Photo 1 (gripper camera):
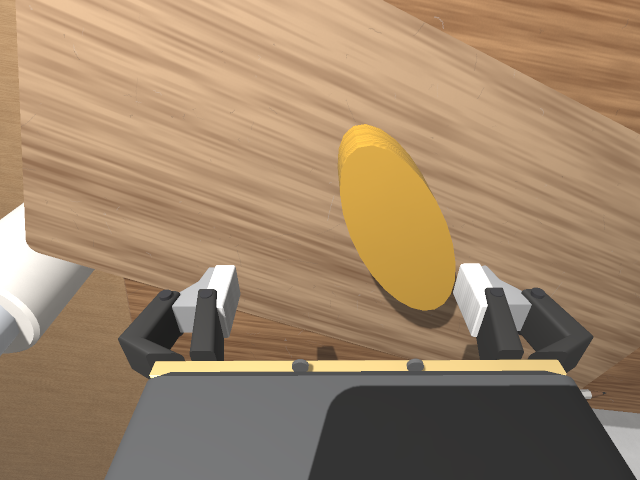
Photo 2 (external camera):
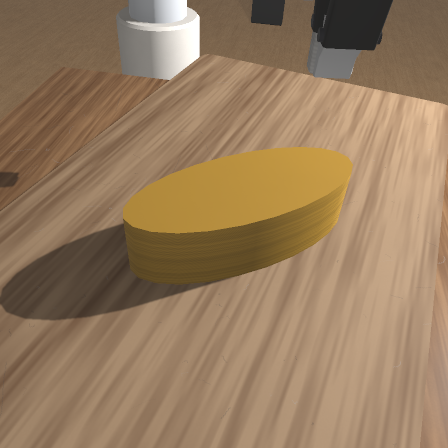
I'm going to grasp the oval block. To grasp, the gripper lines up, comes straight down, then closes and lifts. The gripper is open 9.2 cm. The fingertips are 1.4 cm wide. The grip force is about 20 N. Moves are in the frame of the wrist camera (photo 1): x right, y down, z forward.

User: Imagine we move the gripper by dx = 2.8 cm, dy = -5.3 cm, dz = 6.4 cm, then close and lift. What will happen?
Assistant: It's held firmly, and lifts cleanly.

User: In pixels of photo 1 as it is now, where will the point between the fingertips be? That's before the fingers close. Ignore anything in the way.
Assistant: (386, 179)

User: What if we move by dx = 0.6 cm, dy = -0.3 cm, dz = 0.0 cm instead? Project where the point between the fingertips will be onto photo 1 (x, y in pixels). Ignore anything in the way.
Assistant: (360, 273)

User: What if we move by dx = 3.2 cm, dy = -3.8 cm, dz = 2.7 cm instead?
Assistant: (407, 196)
